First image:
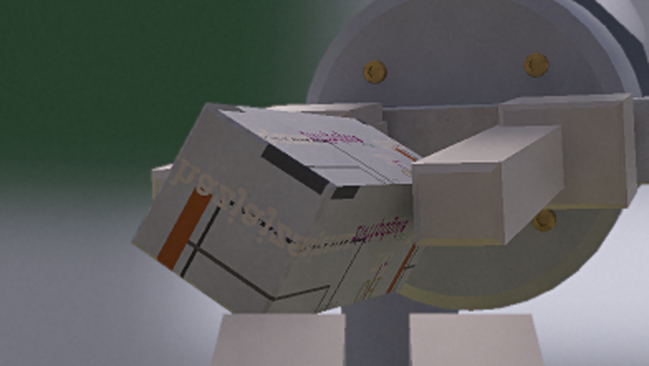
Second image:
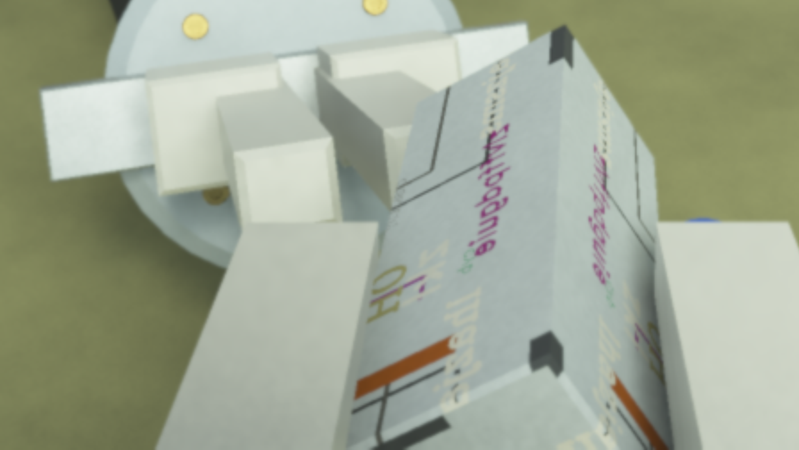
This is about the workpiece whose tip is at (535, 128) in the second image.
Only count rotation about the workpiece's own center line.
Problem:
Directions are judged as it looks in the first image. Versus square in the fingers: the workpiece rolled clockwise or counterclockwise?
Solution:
Clockwise
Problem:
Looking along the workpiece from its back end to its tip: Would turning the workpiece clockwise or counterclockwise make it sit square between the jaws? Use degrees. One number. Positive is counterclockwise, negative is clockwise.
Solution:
-32
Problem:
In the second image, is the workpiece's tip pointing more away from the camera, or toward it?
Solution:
Away
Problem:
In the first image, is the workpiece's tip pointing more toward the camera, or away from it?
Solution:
Toward
